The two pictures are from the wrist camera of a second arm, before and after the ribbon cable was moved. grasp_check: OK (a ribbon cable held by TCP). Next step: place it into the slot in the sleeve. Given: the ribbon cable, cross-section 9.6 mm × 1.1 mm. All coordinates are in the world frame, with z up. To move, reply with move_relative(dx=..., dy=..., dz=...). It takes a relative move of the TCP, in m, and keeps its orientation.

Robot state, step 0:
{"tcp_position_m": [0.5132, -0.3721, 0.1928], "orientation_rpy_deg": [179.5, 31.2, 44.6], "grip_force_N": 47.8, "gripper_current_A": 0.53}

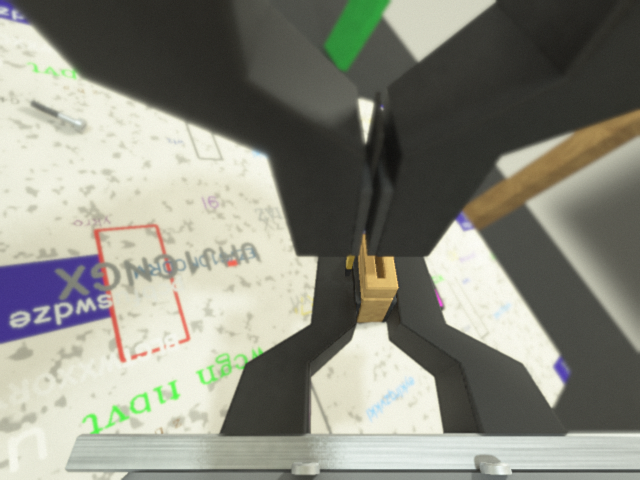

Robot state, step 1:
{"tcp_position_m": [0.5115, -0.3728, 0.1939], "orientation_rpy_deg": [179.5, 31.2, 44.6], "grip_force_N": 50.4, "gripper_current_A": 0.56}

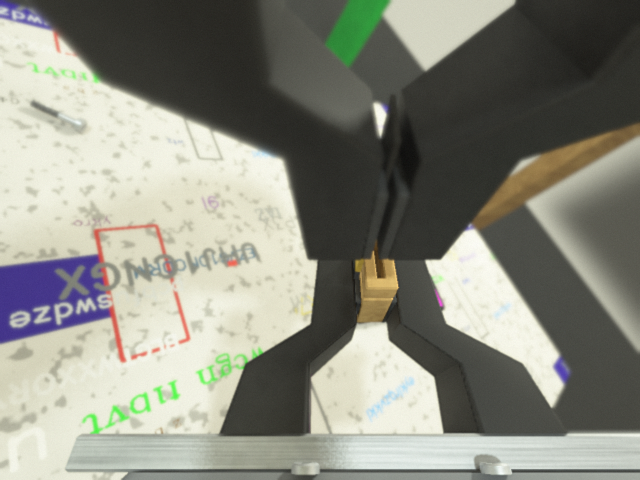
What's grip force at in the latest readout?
50.4 N
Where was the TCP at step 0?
[0.5132, -0.3721, 0.1928]
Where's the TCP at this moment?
[0.5115, -0.3728, 0.1939]
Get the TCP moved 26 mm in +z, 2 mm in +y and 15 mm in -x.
move_relative(dx=-0.0150, dy=0.0020, dz=0.0260)
